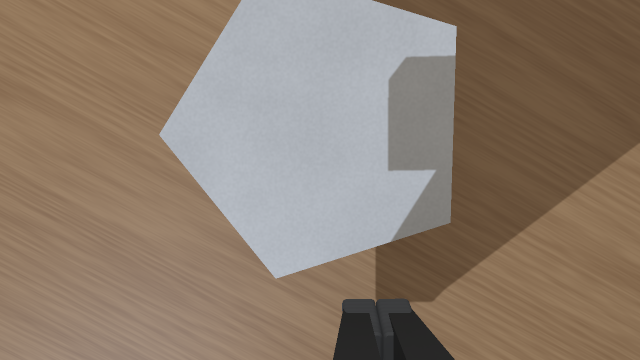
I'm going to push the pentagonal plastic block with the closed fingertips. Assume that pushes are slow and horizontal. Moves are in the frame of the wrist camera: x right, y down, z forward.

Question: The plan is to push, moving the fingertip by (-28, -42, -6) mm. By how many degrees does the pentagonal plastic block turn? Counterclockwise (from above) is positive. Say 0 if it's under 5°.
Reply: -32

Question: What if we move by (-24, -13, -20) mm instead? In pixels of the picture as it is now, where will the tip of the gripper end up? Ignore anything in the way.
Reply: (277, 309)
